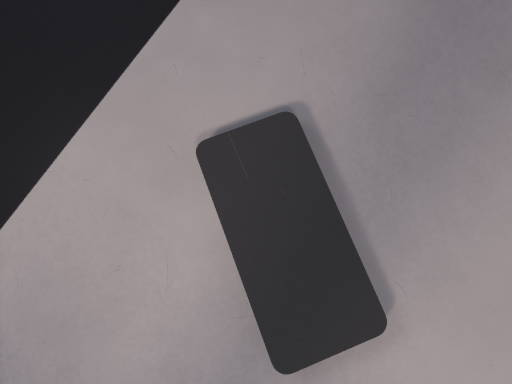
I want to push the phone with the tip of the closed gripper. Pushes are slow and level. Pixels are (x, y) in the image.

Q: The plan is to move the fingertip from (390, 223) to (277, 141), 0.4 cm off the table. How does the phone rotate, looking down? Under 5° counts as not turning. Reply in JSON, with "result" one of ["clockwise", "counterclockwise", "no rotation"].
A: {"result": "counterclockwise"}
